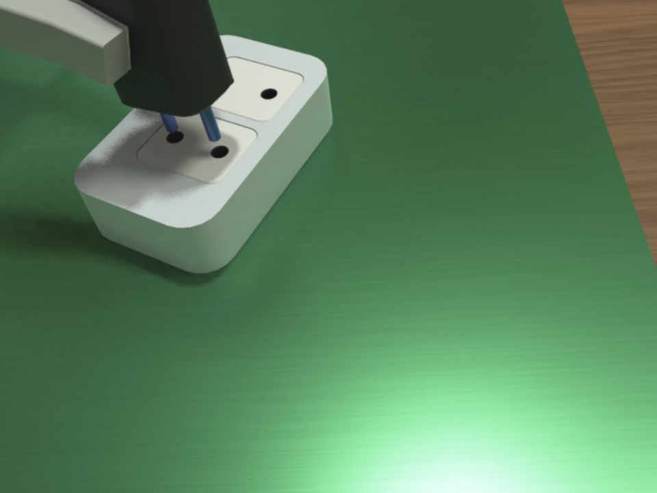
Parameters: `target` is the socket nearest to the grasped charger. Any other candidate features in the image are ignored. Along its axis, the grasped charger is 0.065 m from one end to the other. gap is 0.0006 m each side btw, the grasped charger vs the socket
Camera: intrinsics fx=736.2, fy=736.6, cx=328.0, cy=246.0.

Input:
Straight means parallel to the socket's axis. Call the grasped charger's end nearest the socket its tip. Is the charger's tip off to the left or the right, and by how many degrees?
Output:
The right, 3°
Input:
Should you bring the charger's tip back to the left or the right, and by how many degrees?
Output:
The left, 3°
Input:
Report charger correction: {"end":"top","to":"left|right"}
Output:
{"end":"top","to":"right"}
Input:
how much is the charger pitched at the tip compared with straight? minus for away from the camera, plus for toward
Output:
+9°
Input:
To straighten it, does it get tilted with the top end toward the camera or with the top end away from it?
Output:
Top toward
